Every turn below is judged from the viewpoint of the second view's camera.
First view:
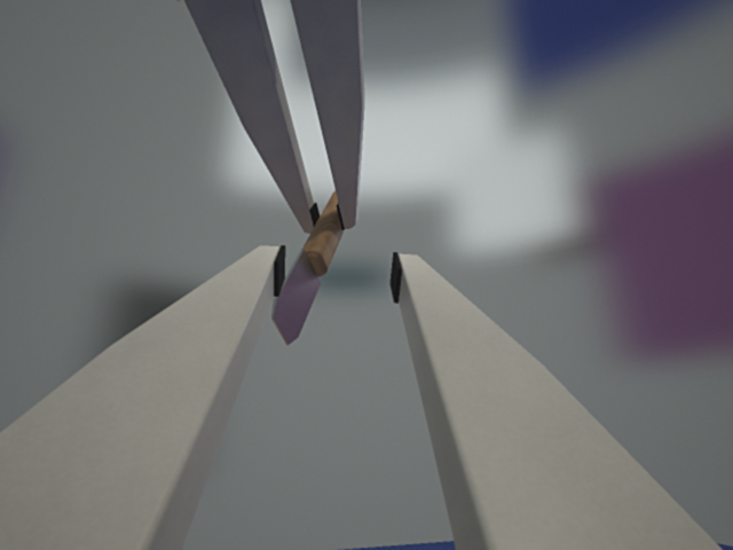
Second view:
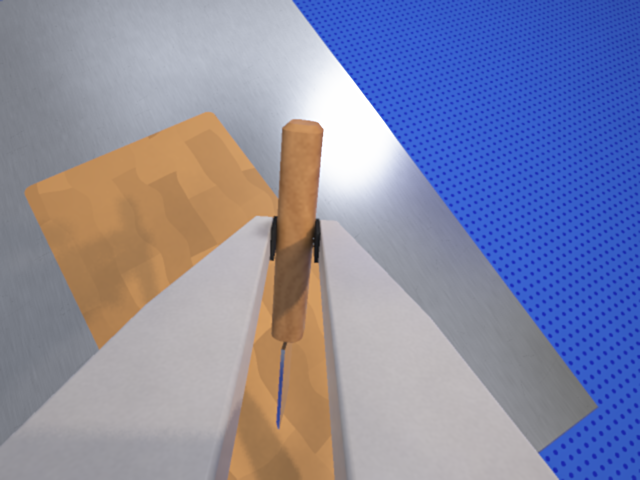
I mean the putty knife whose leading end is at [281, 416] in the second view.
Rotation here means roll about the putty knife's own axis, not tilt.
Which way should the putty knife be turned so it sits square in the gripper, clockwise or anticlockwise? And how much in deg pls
9° anticlockwise

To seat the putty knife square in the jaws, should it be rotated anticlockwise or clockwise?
Anticlockwise

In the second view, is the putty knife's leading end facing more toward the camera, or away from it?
Away
